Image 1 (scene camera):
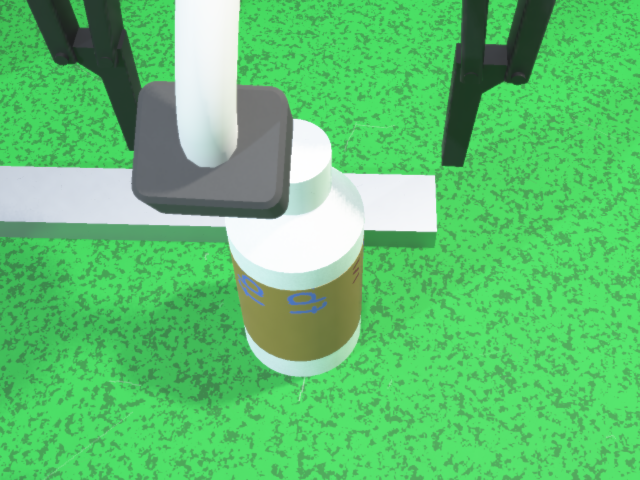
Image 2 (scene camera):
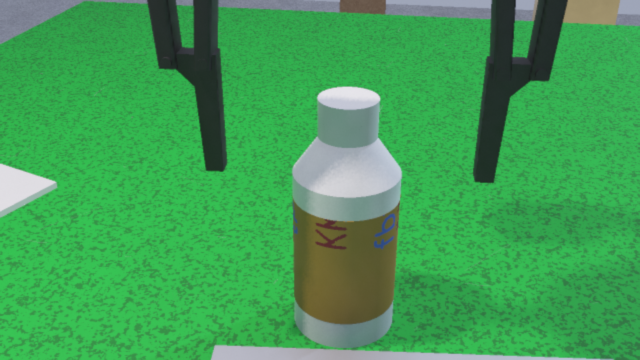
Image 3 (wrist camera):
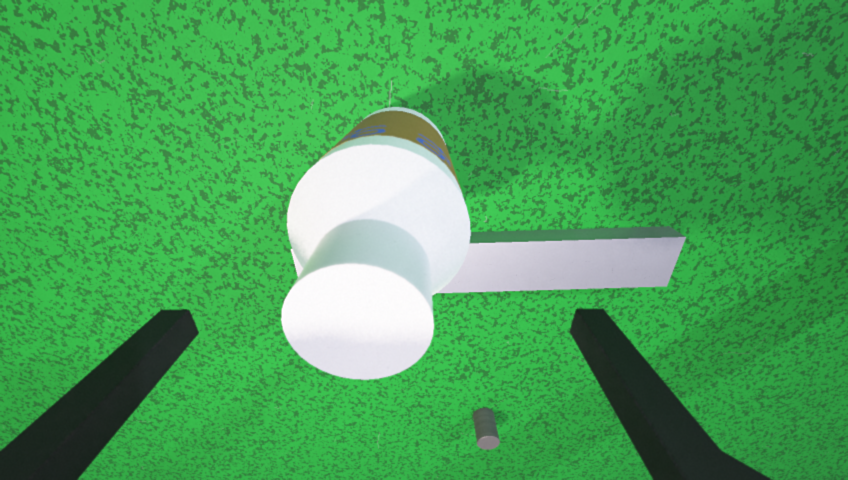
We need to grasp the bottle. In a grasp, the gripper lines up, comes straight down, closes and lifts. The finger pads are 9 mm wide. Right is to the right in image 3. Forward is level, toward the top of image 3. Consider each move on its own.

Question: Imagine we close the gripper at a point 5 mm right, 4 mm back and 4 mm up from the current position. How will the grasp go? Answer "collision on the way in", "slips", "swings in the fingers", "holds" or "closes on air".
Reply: closes on air

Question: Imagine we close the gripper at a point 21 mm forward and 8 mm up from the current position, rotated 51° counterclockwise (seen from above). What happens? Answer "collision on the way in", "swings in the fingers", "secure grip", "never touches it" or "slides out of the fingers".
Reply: secure grip

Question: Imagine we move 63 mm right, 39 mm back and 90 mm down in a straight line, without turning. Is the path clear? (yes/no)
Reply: no

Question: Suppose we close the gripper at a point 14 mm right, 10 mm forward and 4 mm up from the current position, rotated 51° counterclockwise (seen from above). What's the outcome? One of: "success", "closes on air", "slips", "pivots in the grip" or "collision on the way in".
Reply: slips

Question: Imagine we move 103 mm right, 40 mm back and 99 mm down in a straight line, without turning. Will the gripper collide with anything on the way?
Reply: Yes

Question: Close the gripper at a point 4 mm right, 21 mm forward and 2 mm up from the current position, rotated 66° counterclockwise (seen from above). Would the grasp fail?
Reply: No

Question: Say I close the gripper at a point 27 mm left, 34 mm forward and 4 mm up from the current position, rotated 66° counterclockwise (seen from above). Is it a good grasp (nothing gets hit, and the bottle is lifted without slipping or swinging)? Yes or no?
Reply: No

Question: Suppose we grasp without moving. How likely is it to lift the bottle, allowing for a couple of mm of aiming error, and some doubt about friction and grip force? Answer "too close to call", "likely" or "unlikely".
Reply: unlikely

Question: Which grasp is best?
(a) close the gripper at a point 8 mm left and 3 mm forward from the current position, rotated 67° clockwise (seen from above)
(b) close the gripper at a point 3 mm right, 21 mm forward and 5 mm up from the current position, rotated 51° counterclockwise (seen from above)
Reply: (b)

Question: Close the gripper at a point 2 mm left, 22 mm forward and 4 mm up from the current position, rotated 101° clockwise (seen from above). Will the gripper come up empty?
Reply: No
